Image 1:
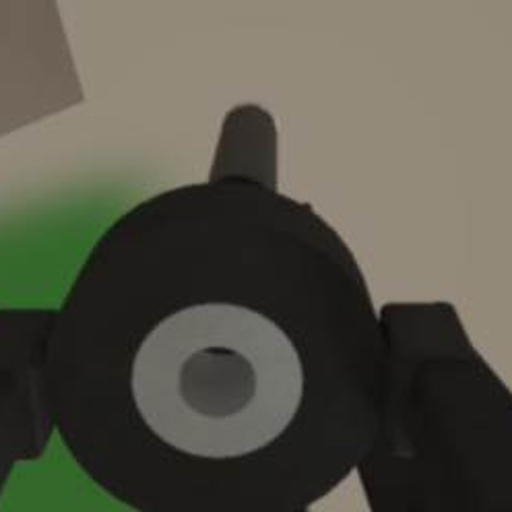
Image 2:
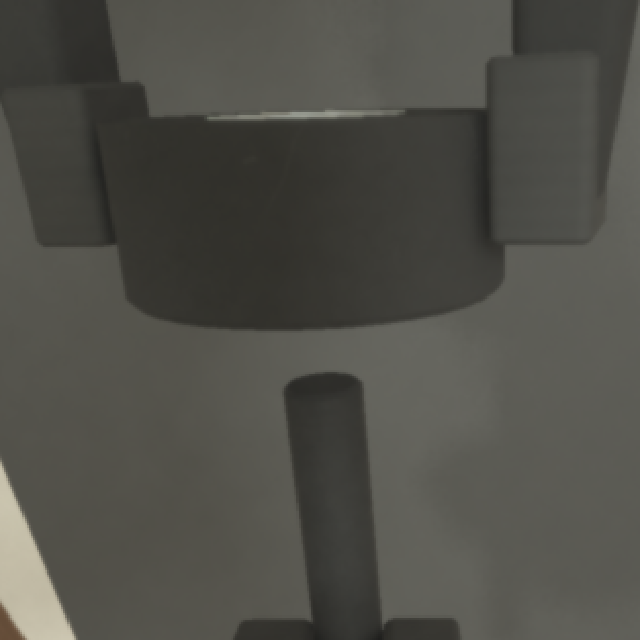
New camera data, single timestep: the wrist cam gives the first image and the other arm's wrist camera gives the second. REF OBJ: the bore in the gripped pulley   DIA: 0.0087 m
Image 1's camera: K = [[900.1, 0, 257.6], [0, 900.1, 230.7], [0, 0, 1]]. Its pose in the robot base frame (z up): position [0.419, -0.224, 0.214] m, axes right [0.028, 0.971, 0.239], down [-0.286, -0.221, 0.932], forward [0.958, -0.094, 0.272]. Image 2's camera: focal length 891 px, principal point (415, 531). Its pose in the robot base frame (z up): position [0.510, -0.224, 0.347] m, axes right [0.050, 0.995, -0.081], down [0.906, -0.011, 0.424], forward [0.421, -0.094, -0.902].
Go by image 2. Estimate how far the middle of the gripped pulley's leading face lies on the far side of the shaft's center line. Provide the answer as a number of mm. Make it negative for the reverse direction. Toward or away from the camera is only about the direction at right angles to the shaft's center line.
1
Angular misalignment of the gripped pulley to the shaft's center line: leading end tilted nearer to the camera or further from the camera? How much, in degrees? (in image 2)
0°
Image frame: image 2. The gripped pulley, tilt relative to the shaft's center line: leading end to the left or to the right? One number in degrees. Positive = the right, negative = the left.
-2
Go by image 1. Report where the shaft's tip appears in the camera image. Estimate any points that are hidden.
(227, 305)
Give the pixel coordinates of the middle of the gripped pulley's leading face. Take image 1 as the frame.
(222, 324)
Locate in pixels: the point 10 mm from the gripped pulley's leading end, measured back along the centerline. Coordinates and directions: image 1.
(219, 358)
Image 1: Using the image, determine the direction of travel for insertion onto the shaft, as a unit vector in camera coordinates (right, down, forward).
[0.02, -0.32, 0.95]
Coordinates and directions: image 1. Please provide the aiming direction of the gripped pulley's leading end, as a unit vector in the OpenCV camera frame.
[-0.01, -0.30, 0.95]
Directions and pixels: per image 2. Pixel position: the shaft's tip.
(322, 383)
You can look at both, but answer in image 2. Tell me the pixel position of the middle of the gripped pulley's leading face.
(318, 287)
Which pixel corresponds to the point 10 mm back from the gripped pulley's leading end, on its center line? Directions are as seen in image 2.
(310, 183)
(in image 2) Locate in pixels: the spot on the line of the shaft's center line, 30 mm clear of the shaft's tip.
(289, 62)
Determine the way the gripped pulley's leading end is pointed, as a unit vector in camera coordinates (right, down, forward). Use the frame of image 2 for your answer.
[0.02, 0.90, 0.44]
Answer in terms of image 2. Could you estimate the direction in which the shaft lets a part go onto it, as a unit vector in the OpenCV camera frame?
[0.05, 0.89, 0.46]
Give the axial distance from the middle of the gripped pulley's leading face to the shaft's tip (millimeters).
10
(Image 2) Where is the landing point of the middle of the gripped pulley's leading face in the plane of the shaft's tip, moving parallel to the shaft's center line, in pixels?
(327, 378)
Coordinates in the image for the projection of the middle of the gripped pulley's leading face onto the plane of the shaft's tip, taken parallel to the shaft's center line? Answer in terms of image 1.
(226, 295)
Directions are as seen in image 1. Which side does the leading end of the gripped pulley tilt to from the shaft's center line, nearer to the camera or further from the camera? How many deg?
1° further
